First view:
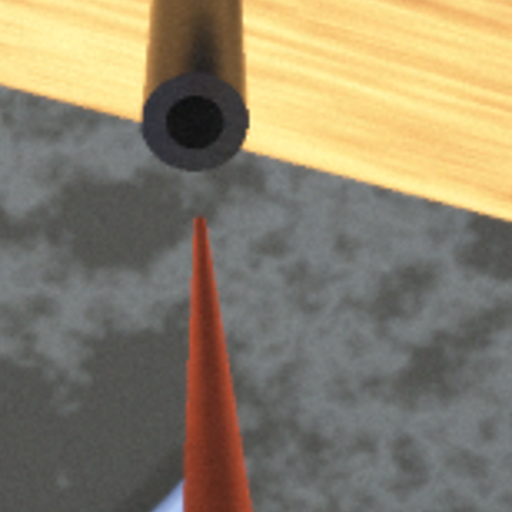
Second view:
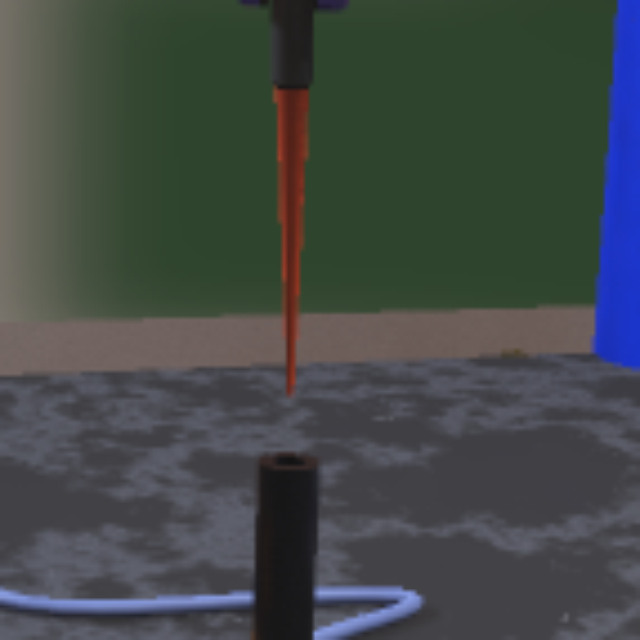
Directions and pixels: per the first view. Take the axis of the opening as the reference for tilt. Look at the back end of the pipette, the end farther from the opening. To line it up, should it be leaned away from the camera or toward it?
Away
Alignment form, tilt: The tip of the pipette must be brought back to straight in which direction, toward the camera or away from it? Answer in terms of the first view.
The tip must be brought back 5° toward the camera.
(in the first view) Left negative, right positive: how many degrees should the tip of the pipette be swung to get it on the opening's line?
2°
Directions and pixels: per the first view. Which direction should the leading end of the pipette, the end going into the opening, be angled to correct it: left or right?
right
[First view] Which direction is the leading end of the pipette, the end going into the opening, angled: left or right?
left
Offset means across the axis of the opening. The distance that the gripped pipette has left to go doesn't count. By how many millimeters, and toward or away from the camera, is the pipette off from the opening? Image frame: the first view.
5.0 mm away from the camera.
